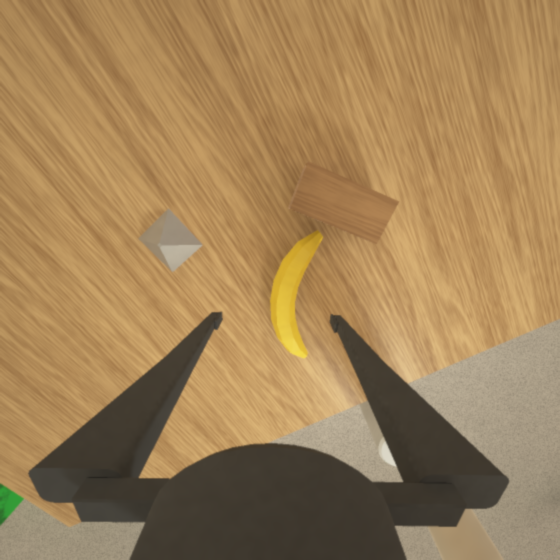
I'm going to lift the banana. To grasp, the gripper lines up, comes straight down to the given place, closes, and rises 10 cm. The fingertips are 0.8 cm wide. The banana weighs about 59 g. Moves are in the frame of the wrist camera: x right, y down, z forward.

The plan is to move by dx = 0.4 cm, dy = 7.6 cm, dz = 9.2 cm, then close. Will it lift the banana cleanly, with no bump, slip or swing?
No.
